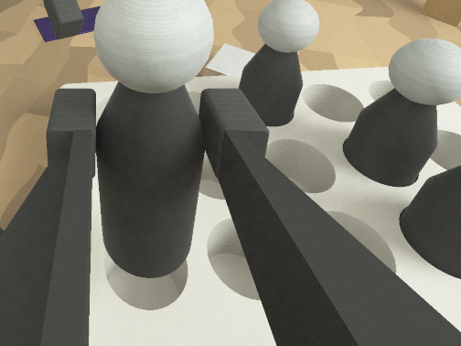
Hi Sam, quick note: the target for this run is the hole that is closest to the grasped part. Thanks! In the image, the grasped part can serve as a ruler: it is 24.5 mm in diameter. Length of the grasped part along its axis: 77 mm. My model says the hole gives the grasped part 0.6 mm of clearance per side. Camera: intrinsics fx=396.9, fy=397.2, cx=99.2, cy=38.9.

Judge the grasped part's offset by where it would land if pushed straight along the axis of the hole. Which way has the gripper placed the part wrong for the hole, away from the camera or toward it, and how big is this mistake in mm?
Toward the camera, 2 mm.
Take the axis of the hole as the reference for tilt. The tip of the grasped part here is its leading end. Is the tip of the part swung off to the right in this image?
Yes.
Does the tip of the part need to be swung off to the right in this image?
No.
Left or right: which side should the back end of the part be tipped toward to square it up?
Right
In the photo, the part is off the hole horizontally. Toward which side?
The left side
